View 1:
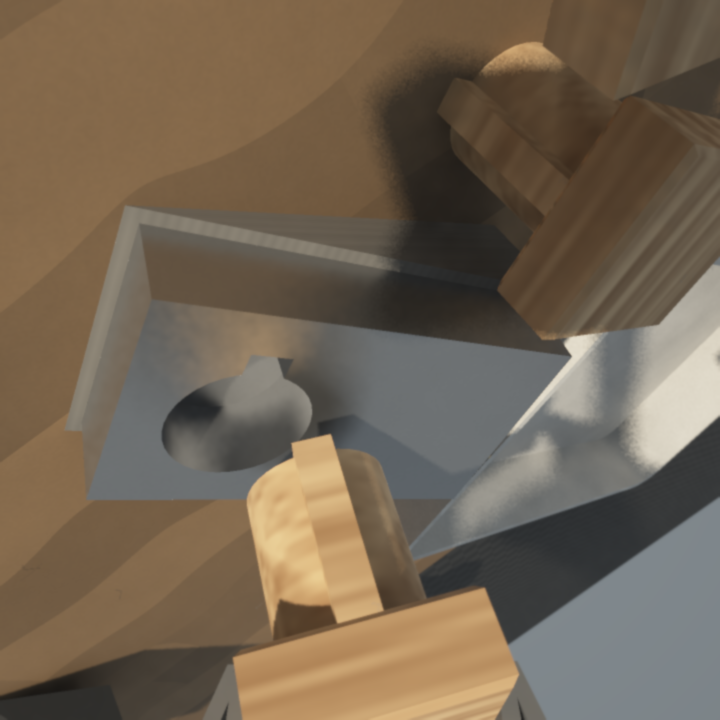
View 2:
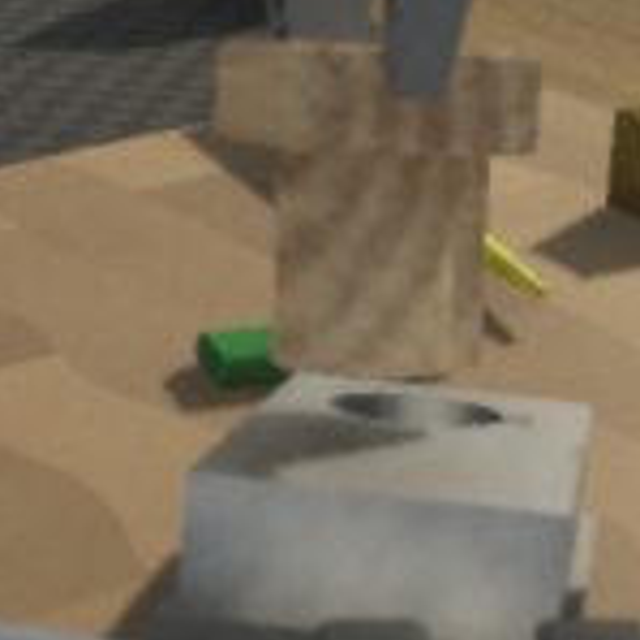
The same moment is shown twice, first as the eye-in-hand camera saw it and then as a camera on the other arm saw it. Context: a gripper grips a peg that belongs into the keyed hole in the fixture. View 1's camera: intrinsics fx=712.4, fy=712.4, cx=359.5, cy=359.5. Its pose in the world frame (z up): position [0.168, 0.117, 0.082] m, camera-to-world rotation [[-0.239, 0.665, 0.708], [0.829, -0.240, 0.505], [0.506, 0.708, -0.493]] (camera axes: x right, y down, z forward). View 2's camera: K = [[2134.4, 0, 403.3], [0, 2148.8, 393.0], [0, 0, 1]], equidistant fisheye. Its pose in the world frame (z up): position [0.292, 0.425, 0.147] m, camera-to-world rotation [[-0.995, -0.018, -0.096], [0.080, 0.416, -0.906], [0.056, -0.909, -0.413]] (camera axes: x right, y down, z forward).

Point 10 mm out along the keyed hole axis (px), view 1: [251, 476]
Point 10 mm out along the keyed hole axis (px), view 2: [423, 338]
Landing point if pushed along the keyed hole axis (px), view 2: [356, 421]
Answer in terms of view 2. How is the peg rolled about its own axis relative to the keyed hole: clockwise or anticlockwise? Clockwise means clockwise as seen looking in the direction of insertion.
Anticlockwise
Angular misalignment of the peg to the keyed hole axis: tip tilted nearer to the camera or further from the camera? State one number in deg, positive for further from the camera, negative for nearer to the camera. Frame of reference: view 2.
-1
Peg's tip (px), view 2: [361, 364]
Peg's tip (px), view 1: [316, 489]
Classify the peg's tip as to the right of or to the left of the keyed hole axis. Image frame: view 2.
Left
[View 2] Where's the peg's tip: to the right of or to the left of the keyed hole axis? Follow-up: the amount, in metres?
0.0080 m left
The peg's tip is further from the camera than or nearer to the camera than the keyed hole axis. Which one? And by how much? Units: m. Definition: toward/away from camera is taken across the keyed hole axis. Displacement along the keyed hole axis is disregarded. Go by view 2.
0.0138 m nearer
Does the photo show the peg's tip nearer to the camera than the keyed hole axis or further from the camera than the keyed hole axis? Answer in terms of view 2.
Nearer
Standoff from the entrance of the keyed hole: 0.0078 m
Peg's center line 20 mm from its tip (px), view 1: [345, 600]
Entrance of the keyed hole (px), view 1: [239, 426]
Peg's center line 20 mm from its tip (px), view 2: [367, 212]
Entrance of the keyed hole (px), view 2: [416, 409]
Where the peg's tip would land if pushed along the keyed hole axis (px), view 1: [304, 453]
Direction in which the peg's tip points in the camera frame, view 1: [-0.27, -0.74, 0.62]
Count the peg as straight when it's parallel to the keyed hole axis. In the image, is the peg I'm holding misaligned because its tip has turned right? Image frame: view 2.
Yes
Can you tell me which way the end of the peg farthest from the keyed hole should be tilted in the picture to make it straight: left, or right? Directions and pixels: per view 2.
Right
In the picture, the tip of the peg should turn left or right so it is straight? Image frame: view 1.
left
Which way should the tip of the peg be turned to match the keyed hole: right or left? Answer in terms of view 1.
Left
